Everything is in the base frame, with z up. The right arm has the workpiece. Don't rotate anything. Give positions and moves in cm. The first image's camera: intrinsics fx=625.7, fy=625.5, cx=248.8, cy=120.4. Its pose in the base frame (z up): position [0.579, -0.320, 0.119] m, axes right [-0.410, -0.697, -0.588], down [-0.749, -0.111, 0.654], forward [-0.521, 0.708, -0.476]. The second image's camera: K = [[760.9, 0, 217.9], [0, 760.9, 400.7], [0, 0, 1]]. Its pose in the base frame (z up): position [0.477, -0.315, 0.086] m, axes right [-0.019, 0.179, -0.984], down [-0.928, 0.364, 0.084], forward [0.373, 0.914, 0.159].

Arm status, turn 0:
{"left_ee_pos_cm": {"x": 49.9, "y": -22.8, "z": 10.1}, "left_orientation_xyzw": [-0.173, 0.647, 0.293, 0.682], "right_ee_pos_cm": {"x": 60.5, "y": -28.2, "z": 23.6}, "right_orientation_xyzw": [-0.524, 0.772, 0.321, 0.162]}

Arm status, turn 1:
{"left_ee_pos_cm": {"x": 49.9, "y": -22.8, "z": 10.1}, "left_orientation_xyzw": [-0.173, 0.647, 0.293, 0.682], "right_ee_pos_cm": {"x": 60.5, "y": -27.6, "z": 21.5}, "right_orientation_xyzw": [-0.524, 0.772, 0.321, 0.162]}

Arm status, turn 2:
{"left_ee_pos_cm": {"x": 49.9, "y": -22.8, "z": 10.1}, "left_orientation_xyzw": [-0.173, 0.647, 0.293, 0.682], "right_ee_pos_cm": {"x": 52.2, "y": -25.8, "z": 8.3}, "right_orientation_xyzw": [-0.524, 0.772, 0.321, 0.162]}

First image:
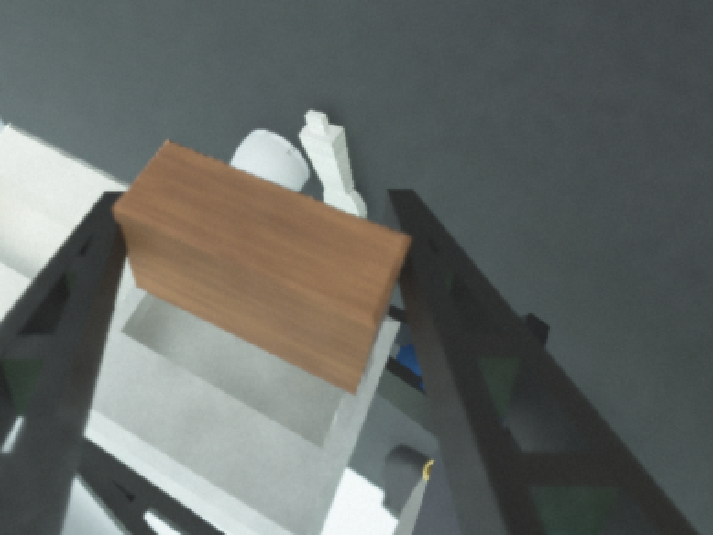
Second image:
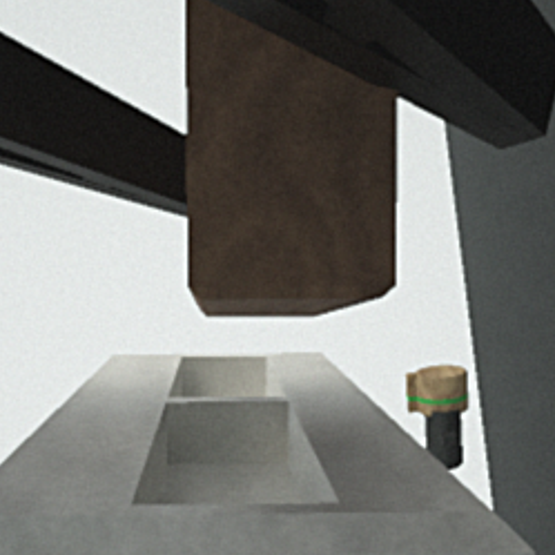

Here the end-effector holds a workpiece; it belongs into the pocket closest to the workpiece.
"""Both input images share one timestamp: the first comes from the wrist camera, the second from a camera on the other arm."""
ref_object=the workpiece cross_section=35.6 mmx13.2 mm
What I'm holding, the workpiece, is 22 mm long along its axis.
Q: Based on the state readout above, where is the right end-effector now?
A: {"x": 52.2, "y": -25.8, "z": 8.3}
